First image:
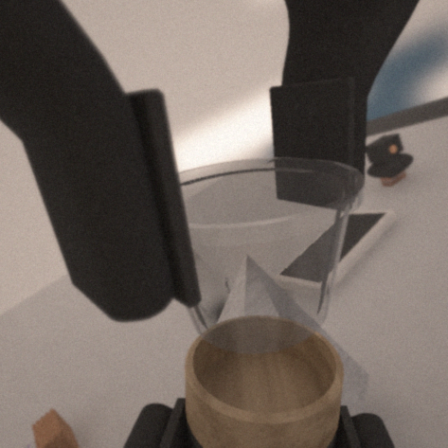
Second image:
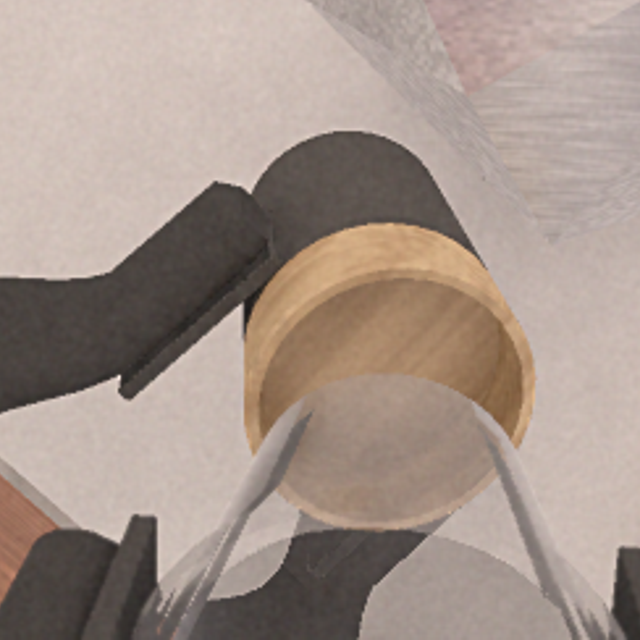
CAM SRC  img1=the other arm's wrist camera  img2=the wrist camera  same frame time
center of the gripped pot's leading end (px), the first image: (259, 301)
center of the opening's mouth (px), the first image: (264, 355)
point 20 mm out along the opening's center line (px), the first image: (268, 254)
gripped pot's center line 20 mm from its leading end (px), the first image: (247, 189)
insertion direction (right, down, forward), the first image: [-0.03, 0.97, 0.25]
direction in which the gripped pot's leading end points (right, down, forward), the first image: [0.10, 0.92, 0.39]
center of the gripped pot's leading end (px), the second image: (388, 498)
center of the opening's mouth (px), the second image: (393, 403)
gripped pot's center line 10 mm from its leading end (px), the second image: (384, 597)
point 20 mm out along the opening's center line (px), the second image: (438, 564)
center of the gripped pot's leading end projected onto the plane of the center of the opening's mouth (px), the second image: (367, 409)
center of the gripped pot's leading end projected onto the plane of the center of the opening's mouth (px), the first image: (256, 362)

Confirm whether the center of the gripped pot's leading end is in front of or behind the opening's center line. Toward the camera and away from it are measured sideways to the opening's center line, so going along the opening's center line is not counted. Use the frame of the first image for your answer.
in front

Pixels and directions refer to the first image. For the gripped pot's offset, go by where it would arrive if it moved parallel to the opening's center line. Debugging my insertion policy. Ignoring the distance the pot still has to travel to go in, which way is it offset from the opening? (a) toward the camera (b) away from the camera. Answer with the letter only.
a

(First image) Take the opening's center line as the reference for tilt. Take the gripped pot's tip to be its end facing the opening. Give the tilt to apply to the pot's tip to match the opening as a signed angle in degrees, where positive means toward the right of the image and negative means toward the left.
-7.1°

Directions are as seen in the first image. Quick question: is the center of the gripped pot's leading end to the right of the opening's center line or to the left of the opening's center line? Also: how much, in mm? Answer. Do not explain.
left, 1 mm

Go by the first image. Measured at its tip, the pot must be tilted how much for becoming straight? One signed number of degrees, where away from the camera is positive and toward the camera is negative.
-8.7°

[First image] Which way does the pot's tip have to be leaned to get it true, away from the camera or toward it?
Toward
